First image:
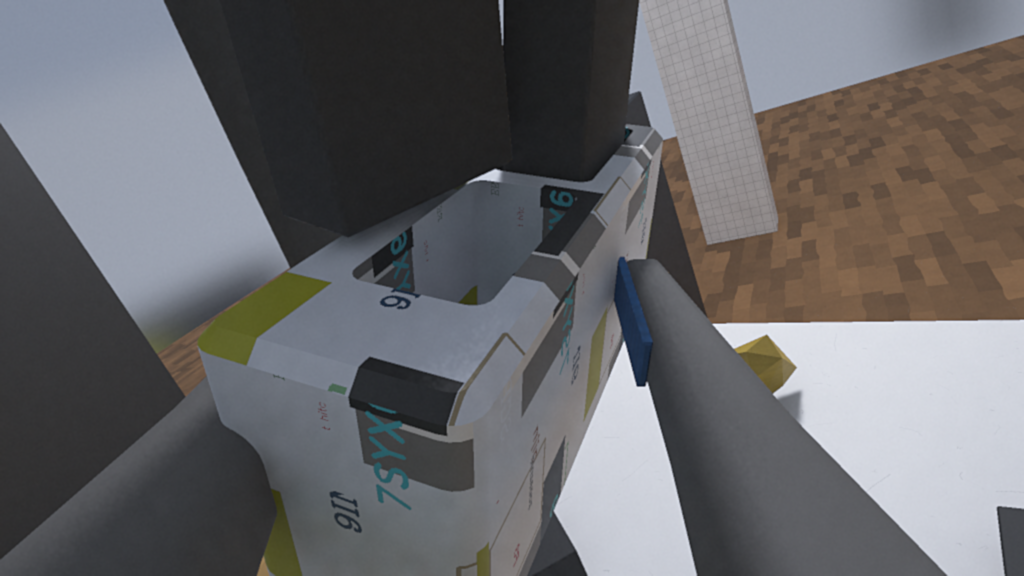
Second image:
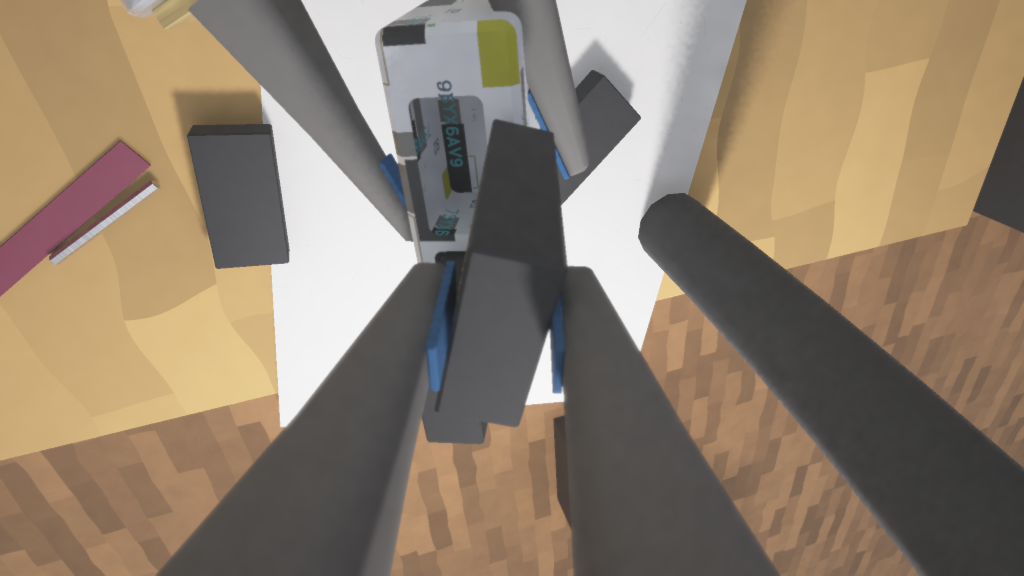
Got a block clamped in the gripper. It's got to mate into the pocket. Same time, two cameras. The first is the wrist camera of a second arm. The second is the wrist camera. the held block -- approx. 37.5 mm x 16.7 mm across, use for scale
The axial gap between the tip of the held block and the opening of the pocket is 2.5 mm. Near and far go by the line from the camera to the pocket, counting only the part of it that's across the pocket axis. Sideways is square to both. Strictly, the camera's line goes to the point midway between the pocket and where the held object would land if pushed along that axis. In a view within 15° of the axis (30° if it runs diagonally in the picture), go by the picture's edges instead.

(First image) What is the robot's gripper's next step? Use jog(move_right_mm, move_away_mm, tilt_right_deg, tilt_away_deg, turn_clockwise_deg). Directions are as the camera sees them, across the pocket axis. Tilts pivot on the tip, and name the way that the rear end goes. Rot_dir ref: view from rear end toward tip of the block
jog(11.3, -12.0, 5, -1, -17)
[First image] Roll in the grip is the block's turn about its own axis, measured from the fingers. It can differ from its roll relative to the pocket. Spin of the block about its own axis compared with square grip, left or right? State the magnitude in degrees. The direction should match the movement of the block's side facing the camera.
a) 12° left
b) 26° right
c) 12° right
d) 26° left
a
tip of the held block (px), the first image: (406, 188)
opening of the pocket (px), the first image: (479, 229)
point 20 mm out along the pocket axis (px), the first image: (477, 97)
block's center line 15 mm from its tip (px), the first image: (390, 97)
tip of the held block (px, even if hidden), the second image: (509, 189)
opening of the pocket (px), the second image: (454, 170)
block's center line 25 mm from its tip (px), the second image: (505, 227)
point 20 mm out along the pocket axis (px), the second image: (438, 200)
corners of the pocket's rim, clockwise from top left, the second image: (406, 98), (482, 94), (496, 234), (430, 235)
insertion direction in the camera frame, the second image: [0.12, -0.55, 0.83]
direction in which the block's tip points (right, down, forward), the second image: [0.03, -0.52, 0.85]
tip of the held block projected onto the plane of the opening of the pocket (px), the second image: (510, 185)
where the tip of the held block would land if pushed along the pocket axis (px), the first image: (407, 202)
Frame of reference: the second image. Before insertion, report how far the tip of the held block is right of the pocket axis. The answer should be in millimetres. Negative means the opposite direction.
+16.3
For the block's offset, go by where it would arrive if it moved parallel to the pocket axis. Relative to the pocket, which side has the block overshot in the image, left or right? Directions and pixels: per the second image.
Right
